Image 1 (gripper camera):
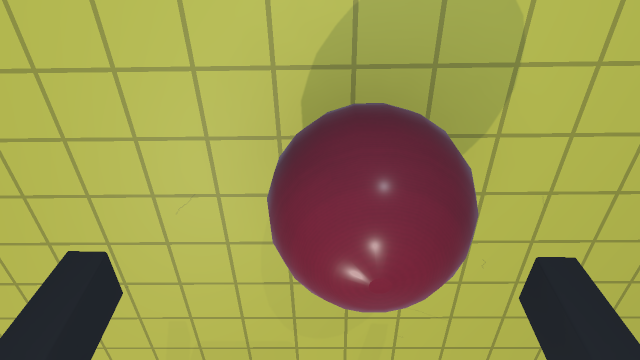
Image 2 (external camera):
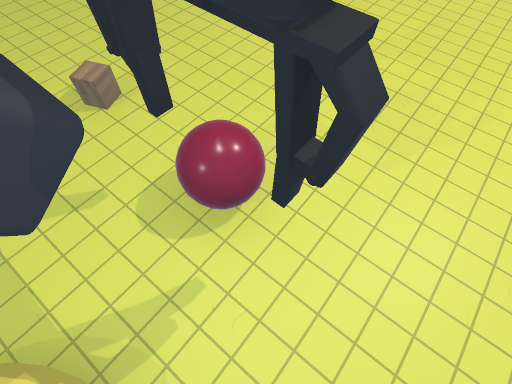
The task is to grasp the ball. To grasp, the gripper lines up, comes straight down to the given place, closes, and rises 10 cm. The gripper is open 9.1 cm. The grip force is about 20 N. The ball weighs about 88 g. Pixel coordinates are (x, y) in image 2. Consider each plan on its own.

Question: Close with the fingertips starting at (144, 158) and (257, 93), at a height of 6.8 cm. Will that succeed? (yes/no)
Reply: no

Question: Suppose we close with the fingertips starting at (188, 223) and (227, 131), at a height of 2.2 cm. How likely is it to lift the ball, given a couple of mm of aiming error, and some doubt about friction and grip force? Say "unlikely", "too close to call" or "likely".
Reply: likely

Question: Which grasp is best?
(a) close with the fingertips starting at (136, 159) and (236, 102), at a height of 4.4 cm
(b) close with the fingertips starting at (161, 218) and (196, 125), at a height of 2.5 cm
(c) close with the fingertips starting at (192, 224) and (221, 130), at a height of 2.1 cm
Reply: (c)

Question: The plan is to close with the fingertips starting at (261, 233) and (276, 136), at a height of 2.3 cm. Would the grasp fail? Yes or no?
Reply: Yes

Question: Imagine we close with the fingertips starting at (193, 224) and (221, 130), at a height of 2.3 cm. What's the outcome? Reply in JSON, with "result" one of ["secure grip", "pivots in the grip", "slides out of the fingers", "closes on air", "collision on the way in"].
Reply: {"result": "secure grip"}

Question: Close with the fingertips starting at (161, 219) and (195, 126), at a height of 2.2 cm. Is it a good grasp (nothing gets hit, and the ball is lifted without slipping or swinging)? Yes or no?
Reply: No

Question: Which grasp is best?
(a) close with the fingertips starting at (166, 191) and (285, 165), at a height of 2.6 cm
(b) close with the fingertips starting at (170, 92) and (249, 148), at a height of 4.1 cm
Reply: (a)
